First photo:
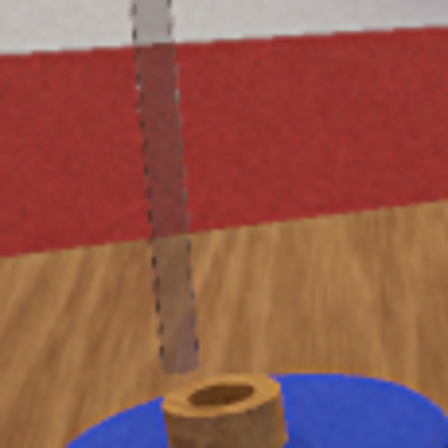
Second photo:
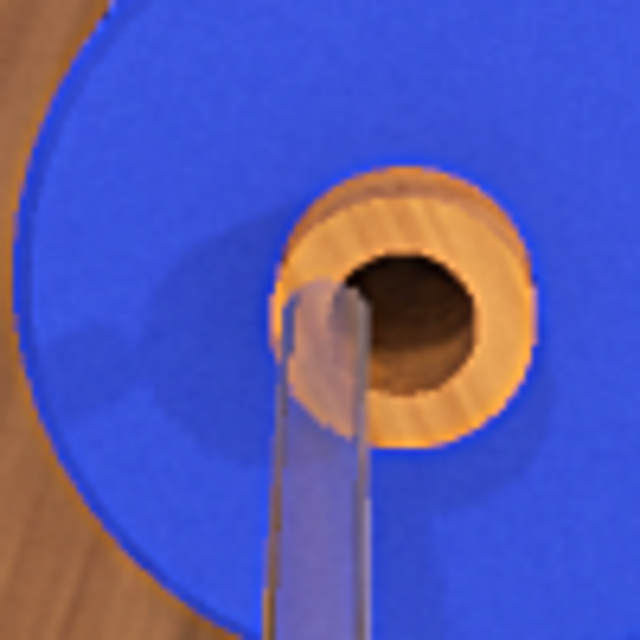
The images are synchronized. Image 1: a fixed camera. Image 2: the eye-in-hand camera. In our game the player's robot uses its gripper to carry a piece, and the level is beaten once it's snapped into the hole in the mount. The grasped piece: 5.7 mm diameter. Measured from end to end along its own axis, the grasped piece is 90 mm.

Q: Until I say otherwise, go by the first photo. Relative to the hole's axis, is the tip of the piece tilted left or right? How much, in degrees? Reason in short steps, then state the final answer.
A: Tip at (180, 365)
50 mm back along its center line: (153, 38)
If it were straight, that would be at (128, 30)
The difference has a component of 24.1 px right
At about 7.22 px/mm, that's 24.1 / 7.22 = 3.3 mm
Its tail end leans asin(3.3 / 50) = 4° that way, so its tip points left
Answer: Left, 4°
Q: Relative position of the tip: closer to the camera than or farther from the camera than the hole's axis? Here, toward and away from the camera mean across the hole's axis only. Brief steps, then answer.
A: The first photo: tip at (180, 365), hole at (221, 394)
The second photo: tip at (325, 319), hole at (402, 324)
Let g be the gap along the axis, d the offset away from the first photo's camera, and s the offset to the right in the first photo
s ≈ -5.2 mm
In the first photo it looks 5.2 mm out along the axis: 0.95 g + 0.33 d = 5.2
In the second photo it looks 0.0 mm out along the axis: 0.3 g - 0.94 d + 0.16 s = 0.0
Solving: g = 5.2 mm, d = 0.8 mm
Answer: Farther
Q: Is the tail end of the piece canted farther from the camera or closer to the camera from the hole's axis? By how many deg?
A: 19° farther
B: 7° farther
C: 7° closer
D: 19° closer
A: C
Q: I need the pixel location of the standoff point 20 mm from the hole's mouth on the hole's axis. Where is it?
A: (201, 264)
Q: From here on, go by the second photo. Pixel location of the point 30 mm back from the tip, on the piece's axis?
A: (318, 554)
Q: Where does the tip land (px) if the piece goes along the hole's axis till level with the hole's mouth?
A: (329, 296)
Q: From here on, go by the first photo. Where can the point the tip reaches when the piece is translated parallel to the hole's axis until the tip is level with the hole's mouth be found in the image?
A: (185, 398)
